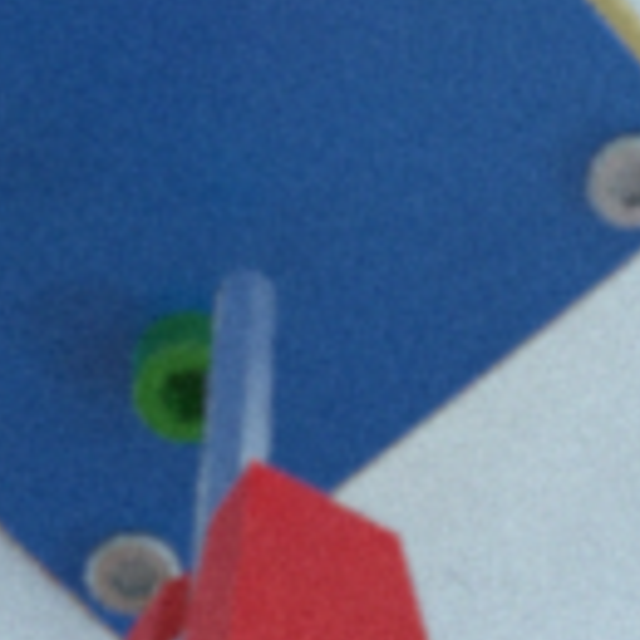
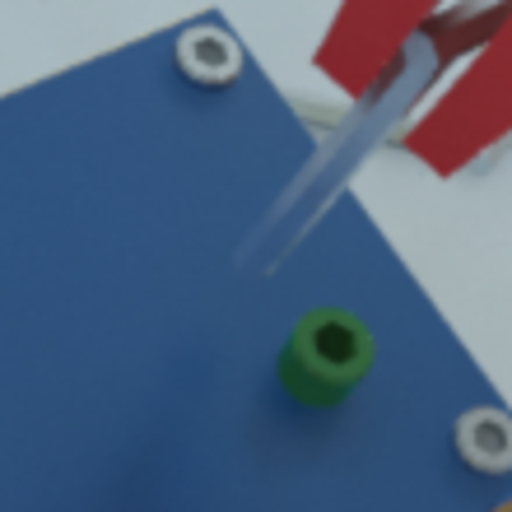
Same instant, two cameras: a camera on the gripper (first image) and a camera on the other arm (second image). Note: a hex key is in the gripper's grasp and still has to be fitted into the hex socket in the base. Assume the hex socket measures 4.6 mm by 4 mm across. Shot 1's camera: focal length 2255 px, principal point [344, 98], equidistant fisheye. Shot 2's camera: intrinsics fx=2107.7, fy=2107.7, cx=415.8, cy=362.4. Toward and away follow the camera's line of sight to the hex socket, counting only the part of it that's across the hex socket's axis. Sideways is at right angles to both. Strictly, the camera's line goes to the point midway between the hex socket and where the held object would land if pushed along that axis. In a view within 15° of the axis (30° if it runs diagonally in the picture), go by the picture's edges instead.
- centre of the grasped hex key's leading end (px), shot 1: [245, 292]
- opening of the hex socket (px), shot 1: [189, 396]
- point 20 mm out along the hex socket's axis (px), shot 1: [193, 540]
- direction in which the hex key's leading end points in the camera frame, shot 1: [-0.01, -0.39, 0.92]
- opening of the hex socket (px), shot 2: [335, 343]
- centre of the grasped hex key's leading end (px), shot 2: [251, 264]
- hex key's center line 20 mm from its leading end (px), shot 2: [334, 165]
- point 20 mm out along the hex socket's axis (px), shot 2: [410, 236]
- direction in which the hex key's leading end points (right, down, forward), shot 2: [-0.40, 0.36, 0.84]
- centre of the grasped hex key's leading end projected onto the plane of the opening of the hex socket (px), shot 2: [239, 285]
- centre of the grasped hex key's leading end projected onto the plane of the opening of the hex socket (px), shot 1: [243, 269]
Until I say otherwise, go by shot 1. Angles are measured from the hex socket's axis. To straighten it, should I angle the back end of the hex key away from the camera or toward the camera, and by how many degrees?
Toward the camera, 4 degrees
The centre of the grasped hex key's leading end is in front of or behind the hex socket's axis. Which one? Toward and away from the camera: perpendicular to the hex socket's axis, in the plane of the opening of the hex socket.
in front
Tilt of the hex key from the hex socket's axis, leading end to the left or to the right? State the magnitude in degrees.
4° right
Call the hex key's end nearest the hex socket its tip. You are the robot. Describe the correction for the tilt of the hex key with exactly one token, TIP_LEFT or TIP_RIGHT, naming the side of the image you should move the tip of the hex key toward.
TIP_LEFT
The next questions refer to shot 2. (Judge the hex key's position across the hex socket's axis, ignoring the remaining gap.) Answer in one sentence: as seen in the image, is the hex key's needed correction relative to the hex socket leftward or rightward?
Its needed correction is rightward.
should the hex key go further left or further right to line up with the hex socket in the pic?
further right
